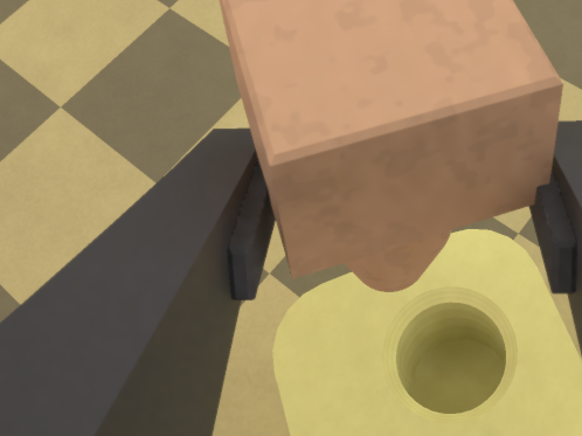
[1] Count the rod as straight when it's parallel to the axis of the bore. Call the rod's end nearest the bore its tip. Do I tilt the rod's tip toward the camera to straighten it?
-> No.
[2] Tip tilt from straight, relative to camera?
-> 4° toward the camera.
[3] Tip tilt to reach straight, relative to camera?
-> 4° away from the camera.
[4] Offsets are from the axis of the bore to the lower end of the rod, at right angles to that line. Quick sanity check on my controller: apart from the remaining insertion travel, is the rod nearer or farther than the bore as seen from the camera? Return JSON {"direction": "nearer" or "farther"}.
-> {"direction": "farther"}
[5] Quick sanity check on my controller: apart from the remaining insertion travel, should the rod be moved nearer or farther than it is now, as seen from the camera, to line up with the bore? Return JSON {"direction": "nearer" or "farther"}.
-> {"direction": "nearer"}
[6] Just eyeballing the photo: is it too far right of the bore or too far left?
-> It's too far left.
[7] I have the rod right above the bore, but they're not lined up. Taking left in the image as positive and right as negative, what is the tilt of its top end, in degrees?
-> -9°
